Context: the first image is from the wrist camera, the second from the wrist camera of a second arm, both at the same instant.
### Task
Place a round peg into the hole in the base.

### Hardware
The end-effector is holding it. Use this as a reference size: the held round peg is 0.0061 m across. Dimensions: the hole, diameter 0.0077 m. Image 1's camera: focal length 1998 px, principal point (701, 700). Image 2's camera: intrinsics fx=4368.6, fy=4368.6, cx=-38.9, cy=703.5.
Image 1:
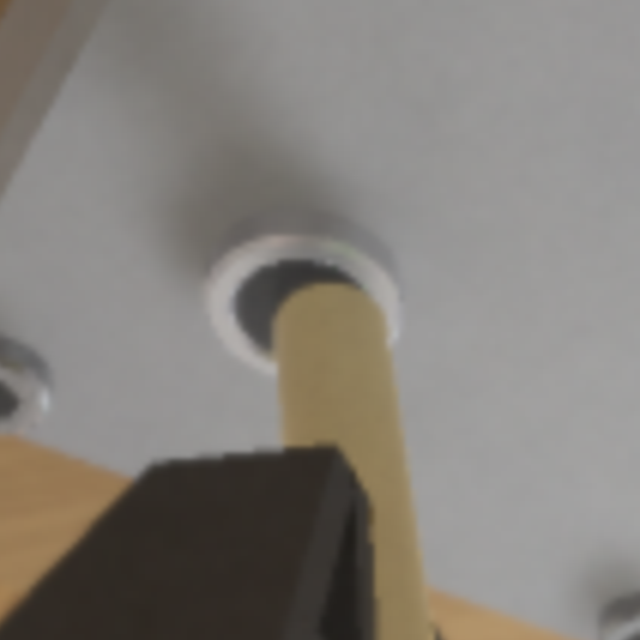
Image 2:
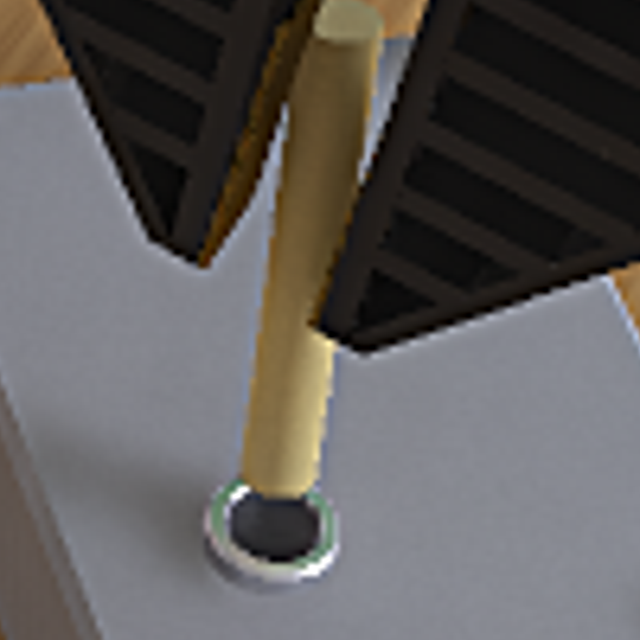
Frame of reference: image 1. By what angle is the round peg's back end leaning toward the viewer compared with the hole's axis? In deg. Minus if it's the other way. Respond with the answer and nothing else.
10
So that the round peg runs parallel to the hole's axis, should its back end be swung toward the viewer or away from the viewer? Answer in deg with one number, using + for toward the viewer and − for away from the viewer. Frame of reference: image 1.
-10
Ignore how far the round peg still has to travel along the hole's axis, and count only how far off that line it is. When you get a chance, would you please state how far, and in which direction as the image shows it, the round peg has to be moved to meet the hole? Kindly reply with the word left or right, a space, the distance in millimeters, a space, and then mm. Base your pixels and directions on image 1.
left 1.6 mm
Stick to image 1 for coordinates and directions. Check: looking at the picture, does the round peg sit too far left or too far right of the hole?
Too far right
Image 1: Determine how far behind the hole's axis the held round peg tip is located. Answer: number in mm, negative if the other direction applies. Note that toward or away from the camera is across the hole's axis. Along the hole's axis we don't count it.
-2.0
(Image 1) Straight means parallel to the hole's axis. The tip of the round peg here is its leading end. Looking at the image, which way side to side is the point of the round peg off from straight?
Left
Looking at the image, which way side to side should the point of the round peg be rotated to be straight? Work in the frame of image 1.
Right
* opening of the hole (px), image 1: (303, 315)
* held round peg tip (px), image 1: (331, 331)
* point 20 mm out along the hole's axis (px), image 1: (287, 597)
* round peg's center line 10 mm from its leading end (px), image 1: (344, 444)
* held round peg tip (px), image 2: (277, 473)
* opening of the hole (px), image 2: (273, 522)
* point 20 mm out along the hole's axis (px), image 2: (320, 354)
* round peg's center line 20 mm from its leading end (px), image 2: (306, 268)
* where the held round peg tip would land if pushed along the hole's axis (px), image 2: (270, 498)
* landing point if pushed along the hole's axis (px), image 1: (333, 291)
